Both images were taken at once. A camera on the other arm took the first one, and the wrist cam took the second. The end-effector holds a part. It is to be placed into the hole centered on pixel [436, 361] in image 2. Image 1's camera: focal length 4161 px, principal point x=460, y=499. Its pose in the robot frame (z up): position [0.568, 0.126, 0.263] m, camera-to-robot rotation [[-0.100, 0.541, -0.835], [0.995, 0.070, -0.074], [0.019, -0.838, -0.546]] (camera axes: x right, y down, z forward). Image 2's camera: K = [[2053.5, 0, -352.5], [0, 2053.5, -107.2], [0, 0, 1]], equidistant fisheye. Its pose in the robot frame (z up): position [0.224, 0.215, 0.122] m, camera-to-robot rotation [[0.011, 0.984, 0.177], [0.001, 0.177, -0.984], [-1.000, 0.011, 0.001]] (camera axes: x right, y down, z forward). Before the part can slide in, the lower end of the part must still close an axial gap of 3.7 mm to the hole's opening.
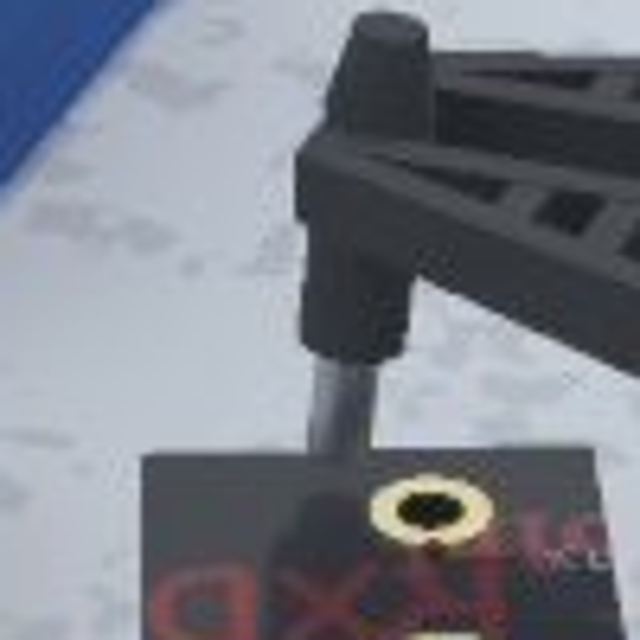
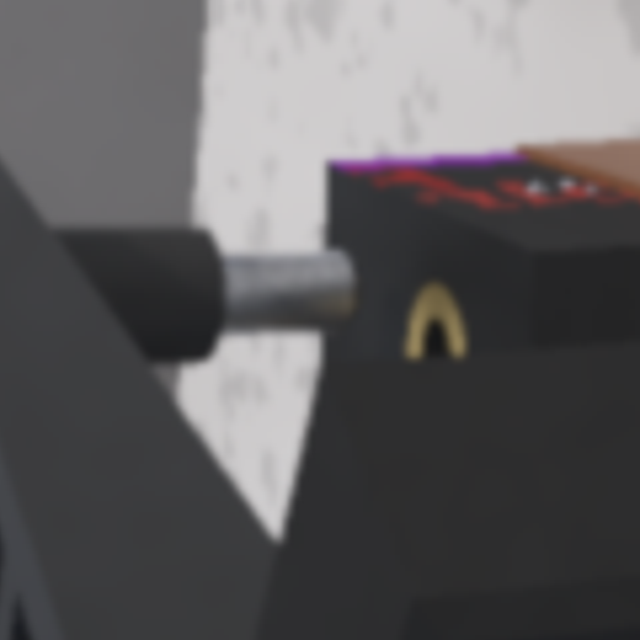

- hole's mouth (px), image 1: x=430, y=511
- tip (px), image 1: x=336, y=454
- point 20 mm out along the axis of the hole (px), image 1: x=434, y=305
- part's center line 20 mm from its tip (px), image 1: x=363, y=242
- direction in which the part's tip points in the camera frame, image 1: [-0.12, 0.86, 0.49]
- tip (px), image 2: x=348, y=291
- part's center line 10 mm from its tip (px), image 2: x=214, y=294
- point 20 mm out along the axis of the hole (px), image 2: x=144, y=379
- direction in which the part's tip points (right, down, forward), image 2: [0.99, 0.04, 0.11]
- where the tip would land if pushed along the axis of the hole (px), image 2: x=398, y=288
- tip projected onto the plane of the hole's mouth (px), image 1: x=336, y=491
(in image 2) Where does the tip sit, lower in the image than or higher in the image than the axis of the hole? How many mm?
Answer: higher, 5.1 mm
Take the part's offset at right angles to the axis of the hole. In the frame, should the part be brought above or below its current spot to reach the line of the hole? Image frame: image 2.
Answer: Below
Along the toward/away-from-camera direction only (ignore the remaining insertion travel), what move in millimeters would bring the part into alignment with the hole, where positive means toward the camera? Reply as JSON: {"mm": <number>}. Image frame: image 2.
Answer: {"mm": 6.8}
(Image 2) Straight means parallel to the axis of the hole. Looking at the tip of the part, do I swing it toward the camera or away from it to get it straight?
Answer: Toward
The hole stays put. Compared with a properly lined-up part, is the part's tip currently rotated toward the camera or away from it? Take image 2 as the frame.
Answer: The tip is rotated 6.7° away from the camera.
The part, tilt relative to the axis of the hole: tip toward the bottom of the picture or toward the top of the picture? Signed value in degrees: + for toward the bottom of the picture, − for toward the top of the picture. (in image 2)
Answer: 1.2
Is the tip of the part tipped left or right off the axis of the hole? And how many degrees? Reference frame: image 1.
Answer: left, 6.1°
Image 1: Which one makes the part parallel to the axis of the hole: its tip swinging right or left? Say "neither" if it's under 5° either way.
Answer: right
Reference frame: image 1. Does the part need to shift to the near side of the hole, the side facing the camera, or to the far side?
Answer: near
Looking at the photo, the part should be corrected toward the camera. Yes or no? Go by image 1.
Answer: Yes
